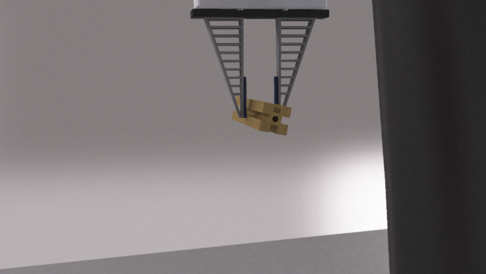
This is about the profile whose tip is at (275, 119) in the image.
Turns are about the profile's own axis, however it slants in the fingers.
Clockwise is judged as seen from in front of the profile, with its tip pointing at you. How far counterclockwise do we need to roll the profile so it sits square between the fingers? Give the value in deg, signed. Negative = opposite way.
12
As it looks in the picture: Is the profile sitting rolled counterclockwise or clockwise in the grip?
clockwise
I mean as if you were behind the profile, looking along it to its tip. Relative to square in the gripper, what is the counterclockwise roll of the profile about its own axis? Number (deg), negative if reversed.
12
